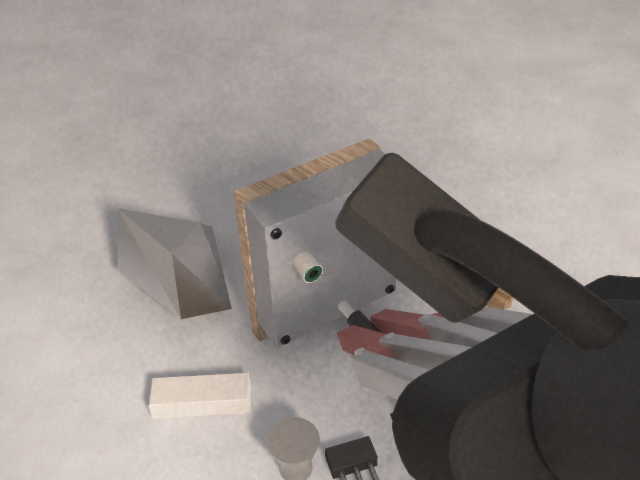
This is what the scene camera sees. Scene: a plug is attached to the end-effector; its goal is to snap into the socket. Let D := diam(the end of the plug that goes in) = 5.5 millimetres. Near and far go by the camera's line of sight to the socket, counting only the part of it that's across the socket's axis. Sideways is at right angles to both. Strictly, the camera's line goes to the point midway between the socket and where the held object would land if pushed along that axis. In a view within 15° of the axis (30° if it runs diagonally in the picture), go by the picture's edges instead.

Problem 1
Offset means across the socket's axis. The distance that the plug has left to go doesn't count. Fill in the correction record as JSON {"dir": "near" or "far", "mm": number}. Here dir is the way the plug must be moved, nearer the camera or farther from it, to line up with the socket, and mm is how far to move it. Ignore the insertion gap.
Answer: {"dir": "far", "mm": 1.9}
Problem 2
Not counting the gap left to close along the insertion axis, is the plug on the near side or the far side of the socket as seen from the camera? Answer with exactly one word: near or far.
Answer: near
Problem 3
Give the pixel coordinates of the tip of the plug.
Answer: (341, 303)
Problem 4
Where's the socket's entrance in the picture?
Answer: (313, 274)
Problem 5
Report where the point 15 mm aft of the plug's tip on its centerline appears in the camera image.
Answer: (359, 322)
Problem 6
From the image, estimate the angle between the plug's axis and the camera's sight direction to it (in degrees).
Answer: 57°
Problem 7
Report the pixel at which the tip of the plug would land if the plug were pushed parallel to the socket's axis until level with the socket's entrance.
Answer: (313, 271)
